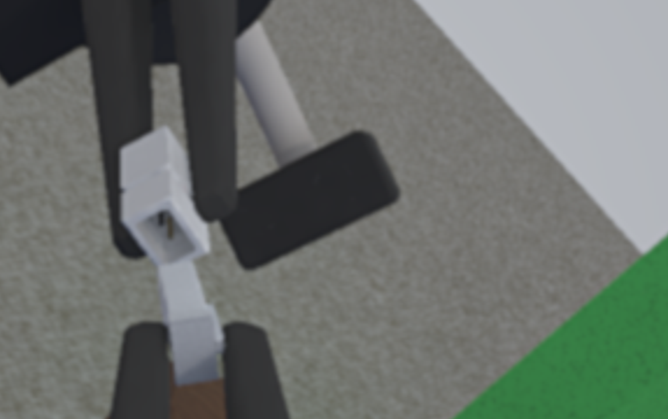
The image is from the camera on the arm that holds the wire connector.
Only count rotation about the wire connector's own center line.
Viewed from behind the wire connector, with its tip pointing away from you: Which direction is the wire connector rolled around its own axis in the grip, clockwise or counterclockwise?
counterclockwise
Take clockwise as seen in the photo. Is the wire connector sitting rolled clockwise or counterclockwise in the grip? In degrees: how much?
7° counterclockwise
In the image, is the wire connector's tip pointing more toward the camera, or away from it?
away
